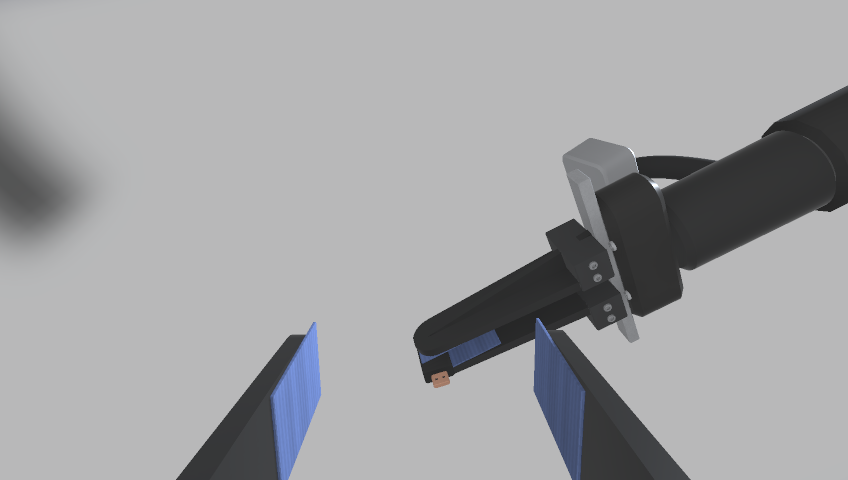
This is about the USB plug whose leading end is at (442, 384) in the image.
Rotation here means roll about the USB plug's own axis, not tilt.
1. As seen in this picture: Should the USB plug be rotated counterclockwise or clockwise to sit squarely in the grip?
Counterclockwise
